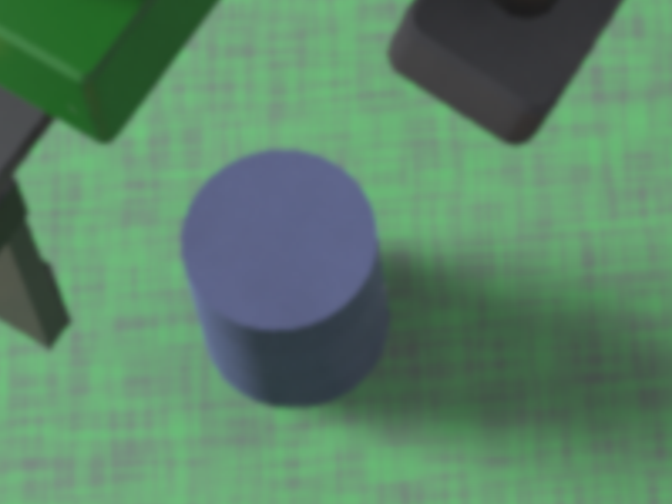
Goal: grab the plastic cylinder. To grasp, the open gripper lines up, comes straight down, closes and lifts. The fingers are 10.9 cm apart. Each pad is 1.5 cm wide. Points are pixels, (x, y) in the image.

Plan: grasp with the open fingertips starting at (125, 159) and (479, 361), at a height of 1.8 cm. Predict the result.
It's held firmly, and lifts cleanly.
